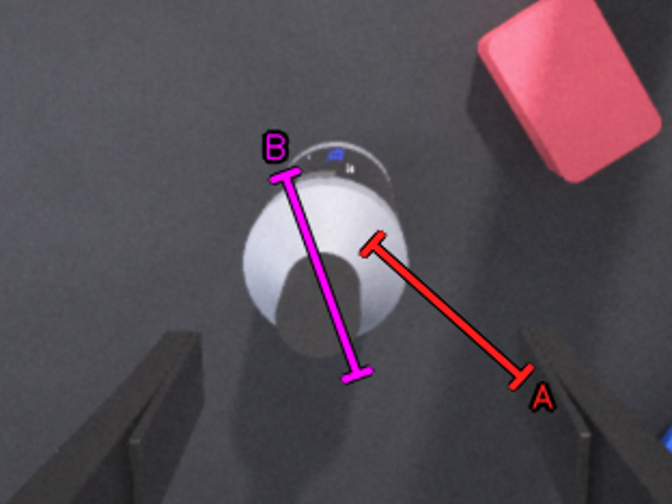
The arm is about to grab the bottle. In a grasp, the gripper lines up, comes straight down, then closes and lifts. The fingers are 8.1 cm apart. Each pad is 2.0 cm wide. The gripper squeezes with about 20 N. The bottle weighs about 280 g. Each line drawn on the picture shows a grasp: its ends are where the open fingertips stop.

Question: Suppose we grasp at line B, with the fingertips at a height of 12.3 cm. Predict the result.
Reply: It's held firmly, and lifts cleanly.
